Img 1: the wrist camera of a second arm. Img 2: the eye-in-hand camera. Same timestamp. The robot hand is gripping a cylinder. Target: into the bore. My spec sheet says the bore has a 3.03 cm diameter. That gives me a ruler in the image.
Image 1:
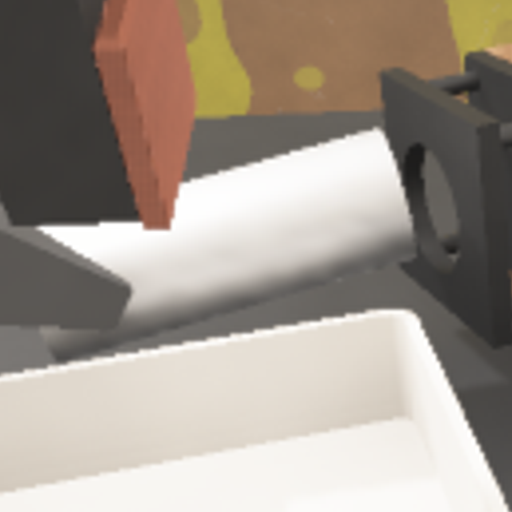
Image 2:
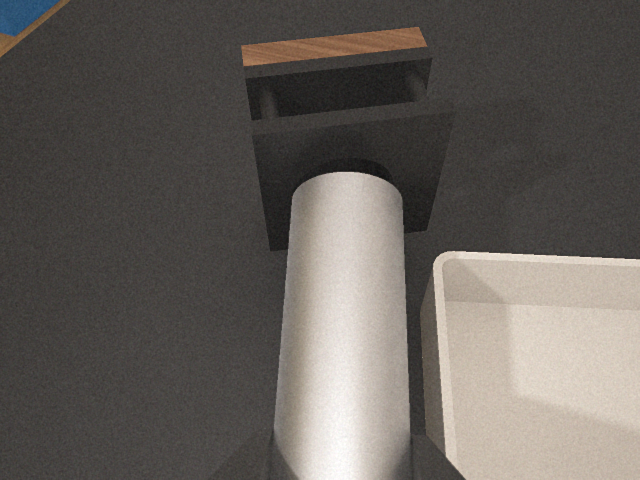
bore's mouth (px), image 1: x=430, y=208
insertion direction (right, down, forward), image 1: [0.89, -0.24, 0.38]
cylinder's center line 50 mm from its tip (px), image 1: x=177, y=257
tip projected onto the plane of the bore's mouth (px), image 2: x=342, y=182
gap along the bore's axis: 7.7 mm
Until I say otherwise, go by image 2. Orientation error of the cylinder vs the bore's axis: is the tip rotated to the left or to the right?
right
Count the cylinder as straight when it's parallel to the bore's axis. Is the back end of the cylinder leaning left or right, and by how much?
Left, 12°
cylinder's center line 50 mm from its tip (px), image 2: x=342, y=388
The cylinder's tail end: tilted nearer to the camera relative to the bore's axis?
no
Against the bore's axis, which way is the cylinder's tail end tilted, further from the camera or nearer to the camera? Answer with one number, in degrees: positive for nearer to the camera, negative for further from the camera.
-5
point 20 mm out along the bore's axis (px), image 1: x=348, y=228
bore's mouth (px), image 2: x=342, y=195
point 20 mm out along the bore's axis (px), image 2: x=355, y=251
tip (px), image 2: x=346, y=203
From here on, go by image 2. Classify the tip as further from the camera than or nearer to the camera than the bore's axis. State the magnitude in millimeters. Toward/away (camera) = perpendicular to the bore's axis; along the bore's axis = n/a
nearer, 5.3 mm
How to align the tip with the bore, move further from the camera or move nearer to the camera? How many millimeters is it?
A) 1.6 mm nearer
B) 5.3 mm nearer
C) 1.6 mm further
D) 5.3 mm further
D
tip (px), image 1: x=396, y=193
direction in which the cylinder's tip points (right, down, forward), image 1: [0.95, -0.28, 0.15]
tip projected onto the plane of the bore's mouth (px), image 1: x=427, y=186
